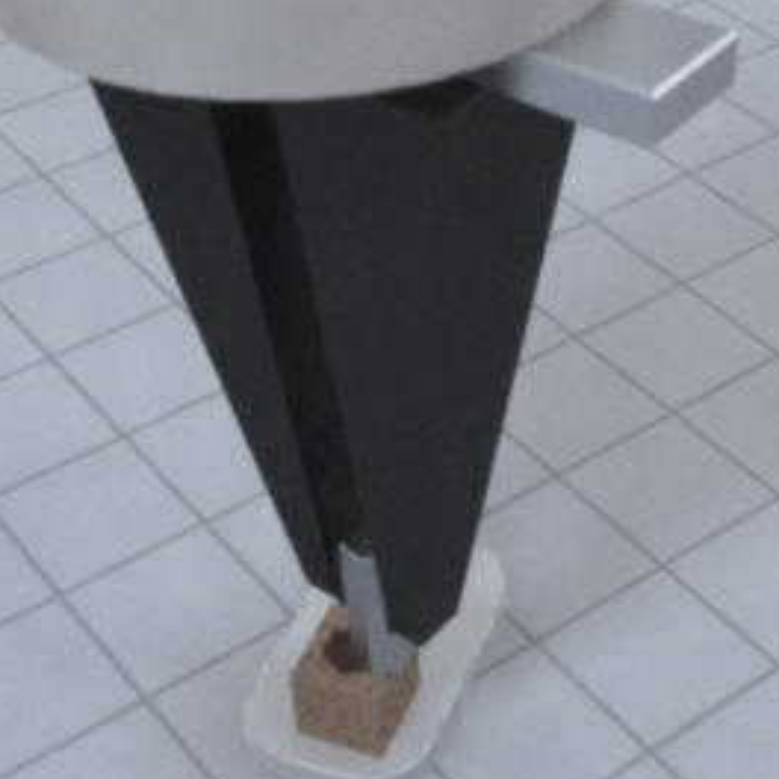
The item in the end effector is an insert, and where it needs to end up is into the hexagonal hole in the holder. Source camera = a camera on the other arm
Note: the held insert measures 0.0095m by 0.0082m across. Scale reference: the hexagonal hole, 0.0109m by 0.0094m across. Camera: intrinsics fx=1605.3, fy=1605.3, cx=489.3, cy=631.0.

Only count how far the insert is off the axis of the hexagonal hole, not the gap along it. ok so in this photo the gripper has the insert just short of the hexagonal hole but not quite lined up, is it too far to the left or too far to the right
too far to the right

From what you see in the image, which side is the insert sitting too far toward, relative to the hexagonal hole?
The right

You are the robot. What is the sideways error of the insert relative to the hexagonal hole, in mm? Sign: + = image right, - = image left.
+4.5 mm

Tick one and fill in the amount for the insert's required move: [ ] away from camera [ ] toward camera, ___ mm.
Away from camera, 3.5 mm

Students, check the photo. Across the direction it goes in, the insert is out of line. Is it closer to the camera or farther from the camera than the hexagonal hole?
Closer

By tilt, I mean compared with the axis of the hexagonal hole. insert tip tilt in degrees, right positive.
2.1

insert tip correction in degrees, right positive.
-2.1

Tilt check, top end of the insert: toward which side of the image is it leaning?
Left
